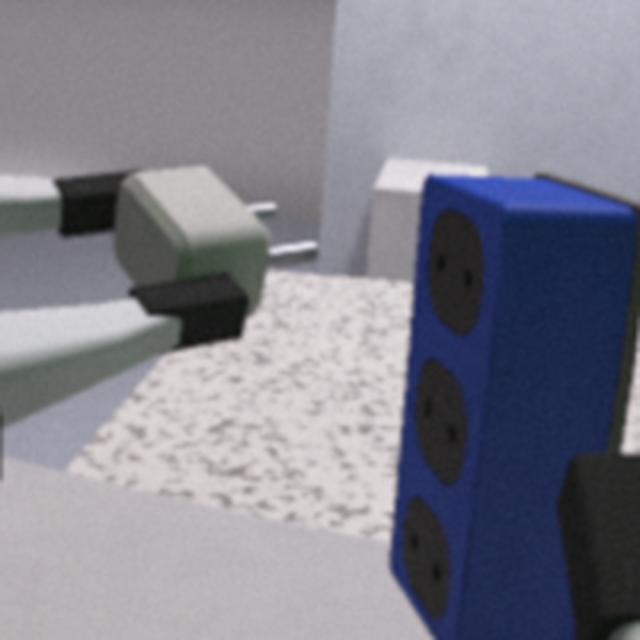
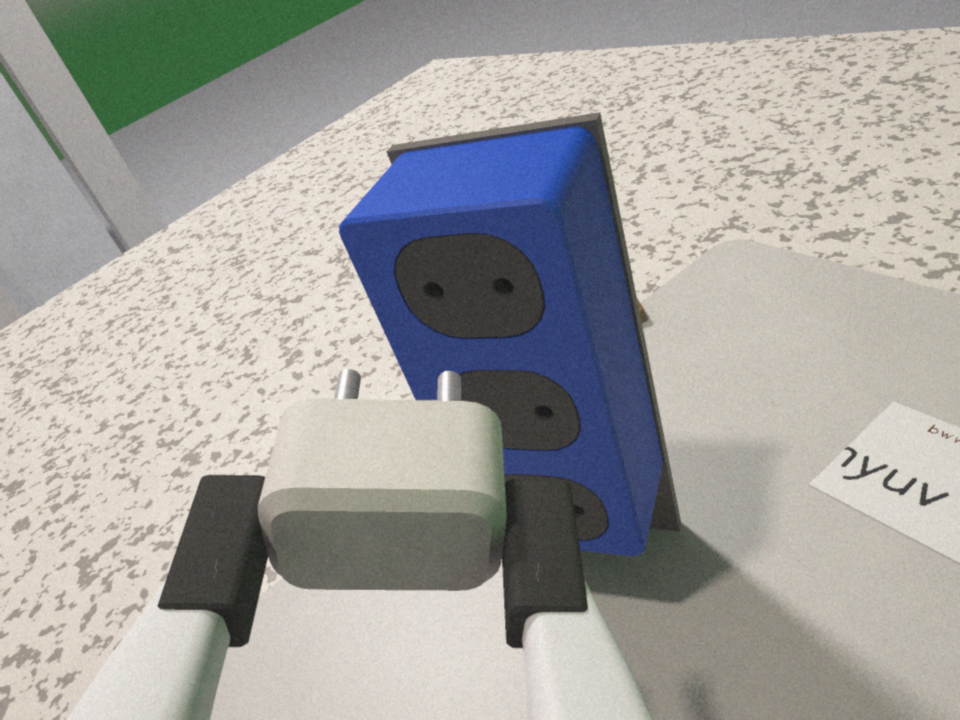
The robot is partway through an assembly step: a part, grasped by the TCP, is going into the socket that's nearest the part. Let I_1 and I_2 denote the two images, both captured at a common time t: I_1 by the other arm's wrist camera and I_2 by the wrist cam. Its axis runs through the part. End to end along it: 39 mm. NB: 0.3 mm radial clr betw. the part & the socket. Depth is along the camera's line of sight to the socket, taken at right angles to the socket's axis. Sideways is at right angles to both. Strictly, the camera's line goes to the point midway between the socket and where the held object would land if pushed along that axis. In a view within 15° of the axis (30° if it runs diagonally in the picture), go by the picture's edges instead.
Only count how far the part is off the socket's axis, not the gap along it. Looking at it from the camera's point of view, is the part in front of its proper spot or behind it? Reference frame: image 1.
front

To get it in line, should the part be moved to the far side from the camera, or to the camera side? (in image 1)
To the far side from the camera, 7.8 mm.

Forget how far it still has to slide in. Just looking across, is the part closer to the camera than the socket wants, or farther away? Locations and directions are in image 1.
closer

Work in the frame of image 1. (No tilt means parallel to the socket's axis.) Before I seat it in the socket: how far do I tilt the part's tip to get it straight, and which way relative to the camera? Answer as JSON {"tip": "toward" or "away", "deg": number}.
{"tip": "toward", "deg": 19}

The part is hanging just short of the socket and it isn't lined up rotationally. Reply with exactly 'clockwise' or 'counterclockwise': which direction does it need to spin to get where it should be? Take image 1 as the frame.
counterclockwise

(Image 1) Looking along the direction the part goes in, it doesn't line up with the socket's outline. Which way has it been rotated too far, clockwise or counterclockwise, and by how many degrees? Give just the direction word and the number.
clockwise 20

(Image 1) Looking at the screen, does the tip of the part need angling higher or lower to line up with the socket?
Lower

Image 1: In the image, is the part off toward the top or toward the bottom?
Top

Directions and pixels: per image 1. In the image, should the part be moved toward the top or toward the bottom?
Bottom

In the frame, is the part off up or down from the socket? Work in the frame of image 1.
up
